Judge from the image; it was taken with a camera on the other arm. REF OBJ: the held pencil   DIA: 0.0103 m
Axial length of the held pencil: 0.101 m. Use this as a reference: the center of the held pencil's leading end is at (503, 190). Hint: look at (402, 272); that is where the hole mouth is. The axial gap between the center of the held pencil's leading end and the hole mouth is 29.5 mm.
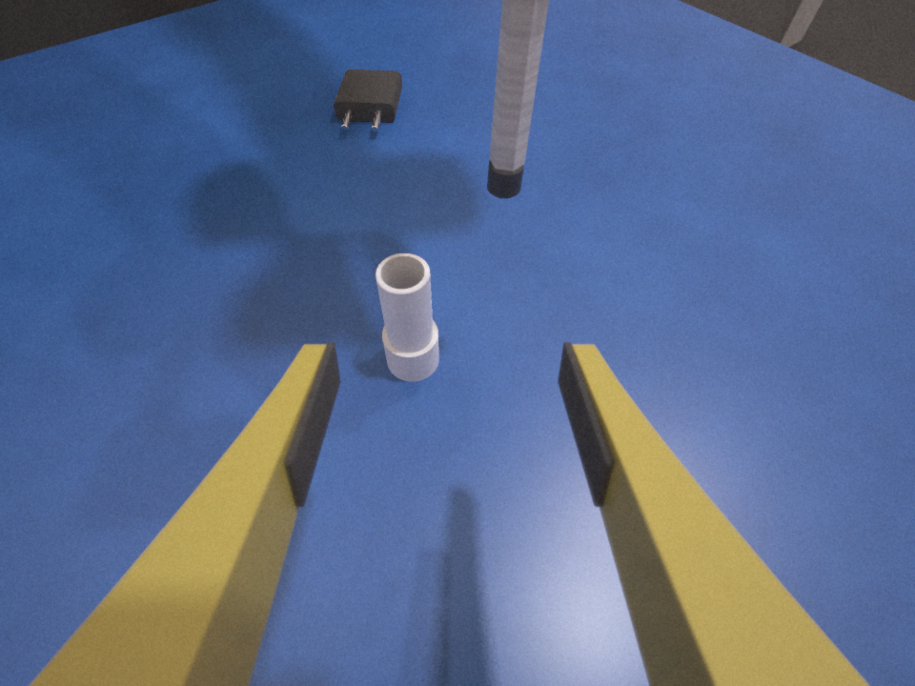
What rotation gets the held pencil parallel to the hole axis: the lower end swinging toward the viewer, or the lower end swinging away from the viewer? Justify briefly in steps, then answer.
Lower end at (503, 190)
50 mm back along its center line: (524, 4)
If it were straight, that would be at (523, 8)
The difference has a component of 3.8 px away from the viewer
At about 2.02 px/mm, that's 3.8 / 2.02 = 1.9 mm
Its upper end leans asin(1.9 / 50) = 2° that way, so its lower end points toward the viewer
Answer: Away
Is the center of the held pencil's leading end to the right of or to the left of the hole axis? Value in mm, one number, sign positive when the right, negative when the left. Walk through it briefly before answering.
Lower end at (503, 190), hole at (402, 272)
Gap along the axis ≈ 29.5 mm
Pushed straight in, it lands at (496, 257)
Its miss has a component of 93.7 px to the right
Scale that way ≈ 2.84 px/mm
Offset = 93.7 / 2.84 = 33.0 mm
Answer: 33.0
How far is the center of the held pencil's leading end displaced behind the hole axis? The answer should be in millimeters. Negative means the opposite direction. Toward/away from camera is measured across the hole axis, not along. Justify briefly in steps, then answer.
Lower end at (503, 190), hole at (402, 272)
Gap along the axis ≈ 29.5 mm
Pushed straight in, it lands at (496, 257)
Its miss has a component of 14.3 px away from the viewer
Scale that way ≈ 2.1 px/mm
Offset = 14.3 / 2.1 = 6.8 mm
Answer: 6.8
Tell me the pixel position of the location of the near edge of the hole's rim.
(401, 289)
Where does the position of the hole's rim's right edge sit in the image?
(424, 272)
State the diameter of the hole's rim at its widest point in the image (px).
44 px
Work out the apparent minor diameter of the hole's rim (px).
33 px
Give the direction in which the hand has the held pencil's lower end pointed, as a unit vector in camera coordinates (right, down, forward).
[-0.01, 0.60, 0.80]
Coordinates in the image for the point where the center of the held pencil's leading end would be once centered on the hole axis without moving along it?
(394, 205)
